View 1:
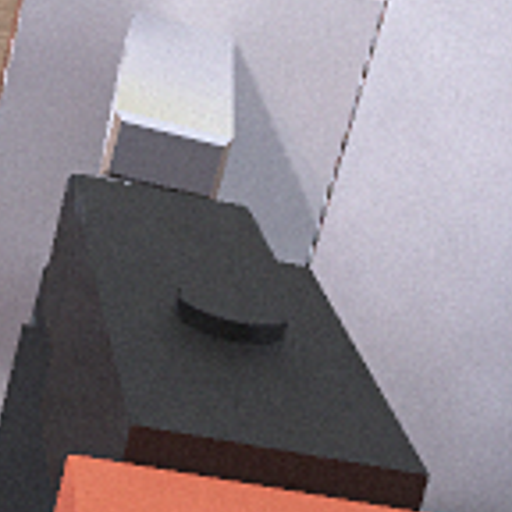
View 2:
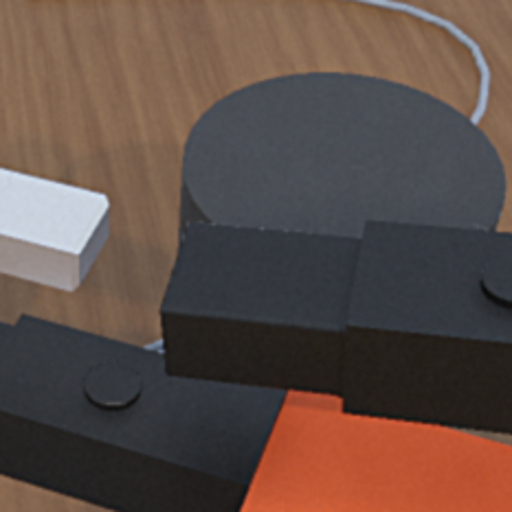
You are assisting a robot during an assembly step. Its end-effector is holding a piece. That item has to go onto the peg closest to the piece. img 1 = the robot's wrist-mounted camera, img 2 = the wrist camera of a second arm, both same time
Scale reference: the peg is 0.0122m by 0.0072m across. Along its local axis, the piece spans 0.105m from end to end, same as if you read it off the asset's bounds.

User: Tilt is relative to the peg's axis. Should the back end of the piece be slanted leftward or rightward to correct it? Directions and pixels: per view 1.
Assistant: It should be slanted leftward.
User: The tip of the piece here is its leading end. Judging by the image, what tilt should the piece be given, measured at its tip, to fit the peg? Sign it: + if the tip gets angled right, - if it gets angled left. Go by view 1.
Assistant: 8°
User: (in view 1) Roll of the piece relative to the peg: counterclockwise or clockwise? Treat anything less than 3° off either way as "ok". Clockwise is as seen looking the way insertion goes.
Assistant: ok
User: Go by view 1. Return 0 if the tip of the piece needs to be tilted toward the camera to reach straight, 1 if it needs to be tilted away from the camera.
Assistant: 0
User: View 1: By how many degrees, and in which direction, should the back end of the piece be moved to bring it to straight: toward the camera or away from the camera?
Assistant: 5°, away from the camera
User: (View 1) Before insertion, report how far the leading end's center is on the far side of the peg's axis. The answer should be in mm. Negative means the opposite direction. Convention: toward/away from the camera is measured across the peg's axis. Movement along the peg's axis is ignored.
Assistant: +5.6
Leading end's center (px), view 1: (146,253)
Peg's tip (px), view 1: (165,159)
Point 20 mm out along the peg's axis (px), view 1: (158,229)
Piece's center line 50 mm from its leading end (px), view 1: (215,458)
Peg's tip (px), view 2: (94,244)
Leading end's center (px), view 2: (176,297)
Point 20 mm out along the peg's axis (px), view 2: (235,282)
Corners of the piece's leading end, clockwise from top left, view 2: (188,218), (193,287), (165,378), (158,309)
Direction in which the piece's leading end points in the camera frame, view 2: [-0.96, -0.12, 0.25]
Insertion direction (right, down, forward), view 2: [-0.93, -0.27, 0.25]
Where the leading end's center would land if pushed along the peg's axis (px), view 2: (94,275)
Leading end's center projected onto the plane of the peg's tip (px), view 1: (151,209)
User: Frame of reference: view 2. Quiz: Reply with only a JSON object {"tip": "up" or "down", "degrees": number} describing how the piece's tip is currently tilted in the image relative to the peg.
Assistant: {"tip": "down", "degrees": 9}
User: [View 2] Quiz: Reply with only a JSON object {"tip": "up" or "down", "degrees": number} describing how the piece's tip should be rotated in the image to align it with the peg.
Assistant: {"tip": "up", "degrees": 9}
